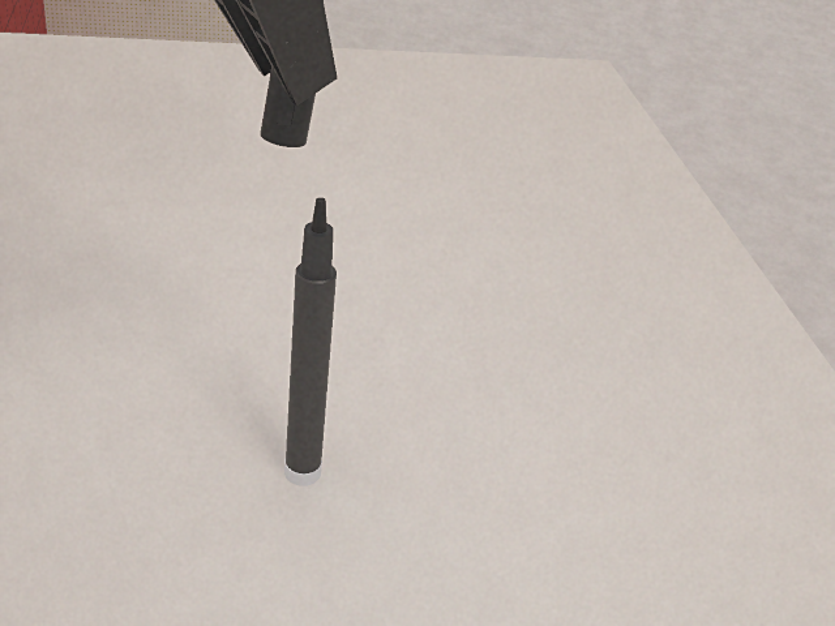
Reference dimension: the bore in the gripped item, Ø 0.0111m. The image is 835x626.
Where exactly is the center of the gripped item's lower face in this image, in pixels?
(283, 139)
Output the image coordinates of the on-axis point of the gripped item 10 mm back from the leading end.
(288, 107)
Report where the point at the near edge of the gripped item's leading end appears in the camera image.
(282, 146)
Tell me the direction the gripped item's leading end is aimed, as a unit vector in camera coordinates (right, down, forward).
[-0.23, 0.88, 0.43]
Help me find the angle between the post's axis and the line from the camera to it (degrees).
59
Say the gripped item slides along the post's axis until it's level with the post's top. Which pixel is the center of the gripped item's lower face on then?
(280, 196)
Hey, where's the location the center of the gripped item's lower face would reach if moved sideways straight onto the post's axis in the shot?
(324, 143)
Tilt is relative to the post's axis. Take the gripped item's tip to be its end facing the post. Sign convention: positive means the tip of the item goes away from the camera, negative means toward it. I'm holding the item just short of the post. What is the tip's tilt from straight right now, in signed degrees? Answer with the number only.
-10
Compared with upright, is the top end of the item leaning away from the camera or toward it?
away
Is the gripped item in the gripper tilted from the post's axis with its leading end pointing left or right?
Left
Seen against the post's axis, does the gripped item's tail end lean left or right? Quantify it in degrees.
7 degrees right
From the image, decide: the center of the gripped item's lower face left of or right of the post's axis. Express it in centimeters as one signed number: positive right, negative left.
-1.3
